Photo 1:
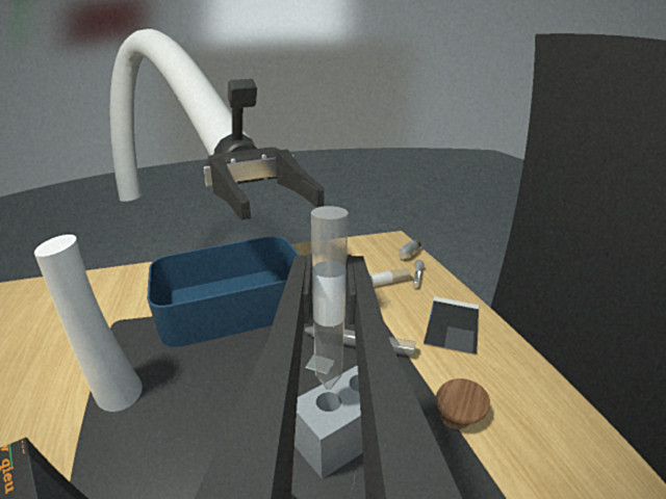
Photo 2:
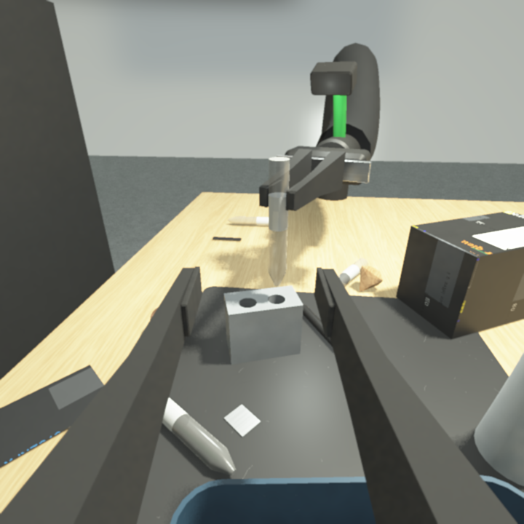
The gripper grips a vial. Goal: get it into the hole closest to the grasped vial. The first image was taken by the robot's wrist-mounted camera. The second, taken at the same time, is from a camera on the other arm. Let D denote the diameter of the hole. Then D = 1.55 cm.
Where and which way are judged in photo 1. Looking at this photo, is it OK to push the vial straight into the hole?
Yes. It's lined up and straight, so guide it straight in.
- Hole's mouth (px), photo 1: (328, 401)
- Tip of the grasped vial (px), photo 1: (328, 387)
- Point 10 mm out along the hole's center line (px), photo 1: (328, 391)
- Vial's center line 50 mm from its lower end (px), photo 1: (329, 320)
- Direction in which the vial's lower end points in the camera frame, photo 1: [-0.01, 0.89, 0.45]
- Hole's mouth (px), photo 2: (276, 299)
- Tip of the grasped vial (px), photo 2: (276, 285)
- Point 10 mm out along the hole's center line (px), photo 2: (276, 289)
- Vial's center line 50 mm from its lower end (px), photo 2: (277, 230)
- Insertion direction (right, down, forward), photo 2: [0.00, 0.89, 0.45]
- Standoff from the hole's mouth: 13.9 mm
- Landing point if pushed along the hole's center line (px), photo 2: (276, 299)
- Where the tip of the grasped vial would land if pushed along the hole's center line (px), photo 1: (328, 401)
